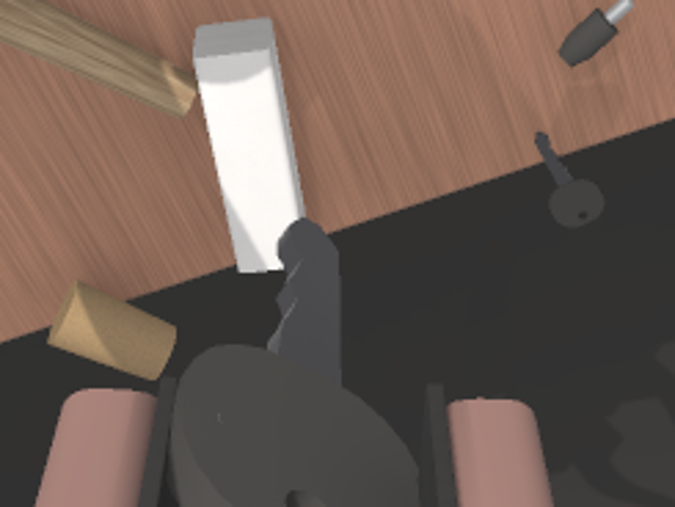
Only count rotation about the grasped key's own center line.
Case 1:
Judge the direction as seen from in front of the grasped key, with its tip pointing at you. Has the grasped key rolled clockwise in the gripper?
no
